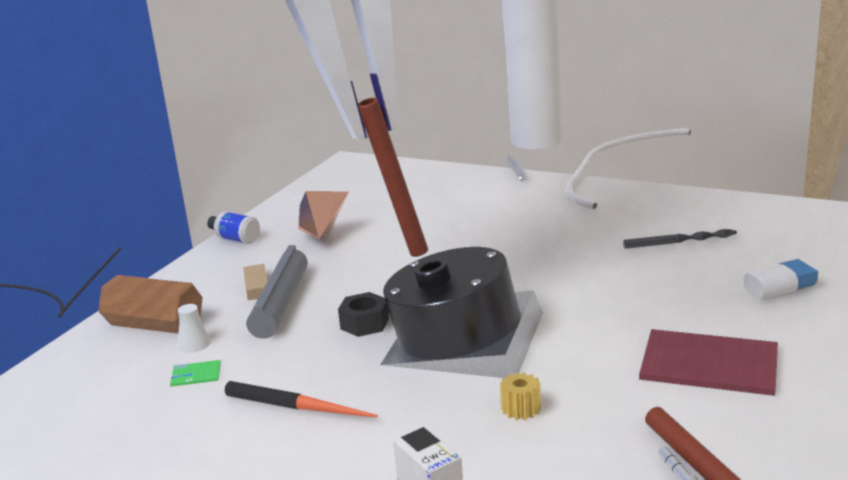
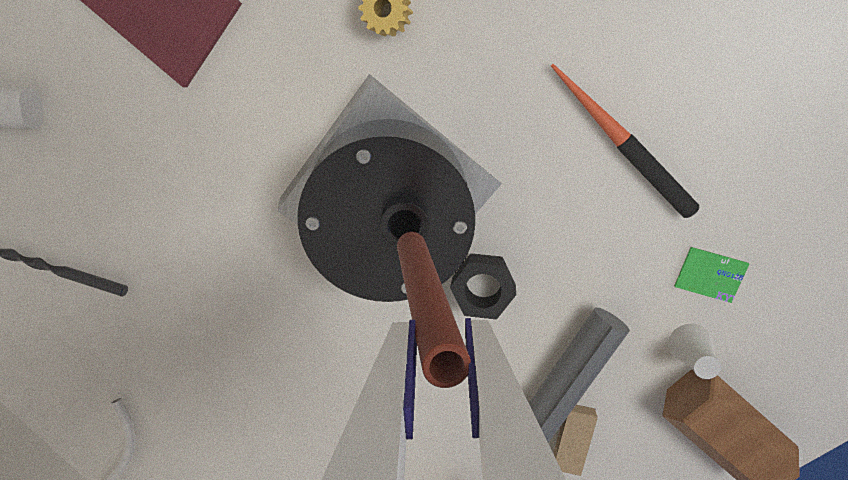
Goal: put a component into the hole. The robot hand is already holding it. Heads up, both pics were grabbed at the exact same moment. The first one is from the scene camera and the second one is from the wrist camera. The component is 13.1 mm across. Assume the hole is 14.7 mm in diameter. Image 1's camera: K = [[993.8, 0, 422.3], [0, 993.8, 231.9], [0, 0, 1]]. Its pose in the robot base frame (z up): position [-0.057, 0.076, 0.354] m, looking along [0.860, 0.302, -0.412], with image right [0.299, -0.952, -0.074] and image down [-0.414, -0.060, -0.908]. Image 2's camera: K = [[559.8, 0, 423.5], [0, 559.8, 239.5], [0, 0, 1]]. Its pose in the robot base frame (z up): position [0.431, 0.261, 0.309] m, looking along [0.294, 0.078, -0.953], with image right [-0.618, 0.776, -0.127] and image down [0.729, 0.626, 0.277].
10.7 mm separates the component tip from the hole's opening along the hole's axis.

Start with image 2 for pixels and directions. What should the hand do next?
Swing the component's tail end 4° to the left and 7° away from the viewer, pivoting on its tip. Move the component 3 mm to the left and 6 mm toward the viewer. Then guide it straight in.
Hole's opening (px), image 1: [430, 266]
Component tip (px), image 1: [419, 251]
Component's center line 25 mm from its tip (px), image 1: [408, 220]
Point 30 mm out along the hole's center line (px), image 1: [418, 225]
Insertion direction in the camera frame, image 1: [0.26, 0.90, 0.34]
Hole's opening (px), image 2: [404, 226]
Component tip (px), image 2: [411, 245]
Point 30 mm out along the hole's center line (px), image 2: [404, 252]
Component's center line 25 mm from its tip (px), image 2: [416, 263]
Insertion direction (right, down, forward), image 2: [-0.03, -0.40, 0.92]
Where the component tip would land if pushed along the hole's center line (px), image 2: [411, 236]
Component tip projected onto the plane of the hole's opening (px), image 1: [423, 265]
